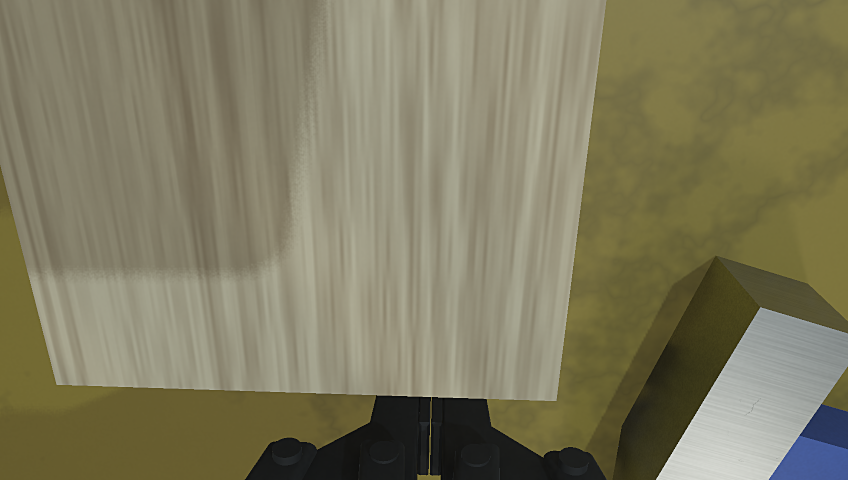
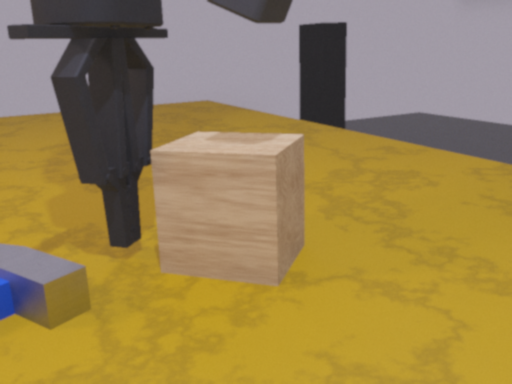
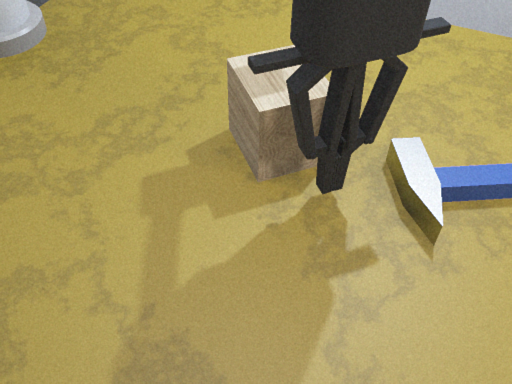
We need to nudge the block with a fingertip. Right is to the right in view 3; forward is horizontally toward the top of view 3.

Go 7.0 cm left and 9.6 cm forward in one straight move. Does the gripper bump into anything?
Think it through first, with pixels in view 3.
Path of the gripper's tip: (328, 186) to (239, 106)
Height above the table: 1.0 cm to 1.0 cm
After 2.4 cm, a finger hits the block at (303, 117).
Answer: Yes
